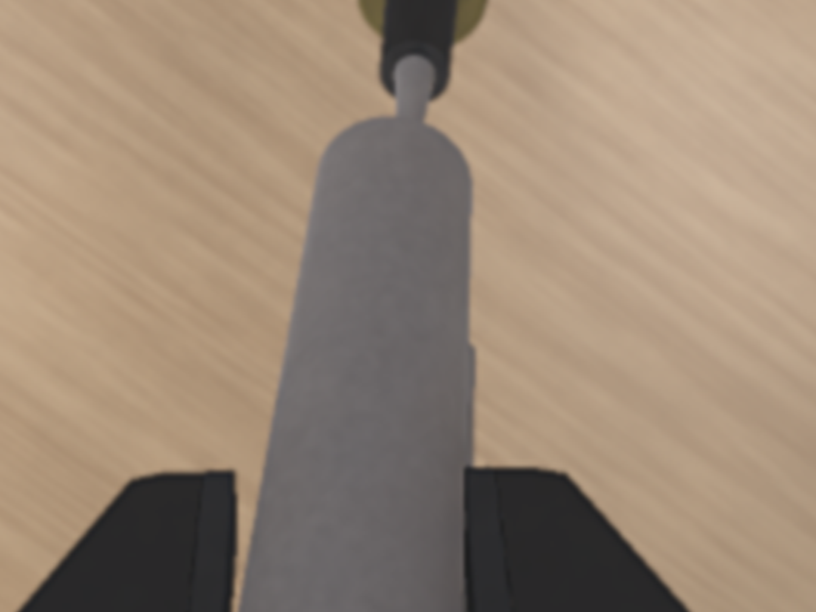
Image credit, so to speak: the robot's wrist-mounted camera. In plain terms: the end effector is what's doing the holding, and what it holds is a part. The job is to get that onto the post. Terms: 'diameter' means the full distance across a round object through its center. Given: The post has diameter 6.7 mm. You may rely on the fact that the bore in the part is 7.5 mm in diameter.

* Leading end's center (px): (394, 181)
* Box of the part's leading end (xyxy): [317, 113, 472, 246]
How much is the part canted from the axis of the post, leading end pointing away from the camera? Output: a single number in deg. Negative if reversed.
-1
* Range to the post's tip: 12.9 cm
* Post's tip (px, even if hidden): (409, 133)
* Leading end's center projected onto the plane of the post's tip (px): (403, 93)
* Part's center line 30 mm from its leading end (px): (359, 521)
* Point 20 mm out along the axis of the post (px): (393, 302)
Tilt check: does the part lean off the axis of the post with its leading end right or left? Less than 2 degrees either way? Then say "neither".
neither
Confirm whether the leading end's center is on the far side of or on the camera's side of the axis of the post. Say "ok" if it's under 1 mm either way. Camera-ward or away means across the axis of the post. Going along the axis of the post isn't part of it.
Camera's side
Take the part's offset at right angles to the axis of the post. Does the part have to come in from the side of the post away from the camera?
No
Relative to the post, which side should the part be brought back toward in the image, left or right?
Right
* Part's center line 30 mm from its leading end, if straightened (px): (360, 515)
